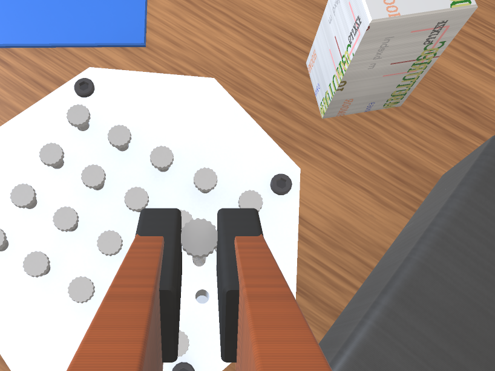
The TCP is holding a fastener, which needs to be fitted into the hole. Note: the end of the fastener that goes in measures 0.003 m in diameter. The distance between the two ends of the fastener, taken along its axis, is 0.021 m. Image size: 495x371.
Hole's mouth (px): (202, 296)
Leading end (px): (199, 260)
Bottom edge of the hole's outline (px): (202, 303)
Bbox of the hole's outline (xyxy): [195, 289, 209, 303]
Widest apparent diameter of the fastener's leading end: 13 px
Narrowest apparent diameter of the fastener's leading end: 13 px
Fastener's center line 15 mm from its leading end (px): (199, 244)
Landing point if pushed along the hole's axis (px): (199, 285)

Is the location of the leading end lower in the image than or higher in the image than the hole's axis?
Higher

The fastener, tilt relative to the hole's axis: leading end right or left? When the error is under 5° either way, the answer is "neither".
neither
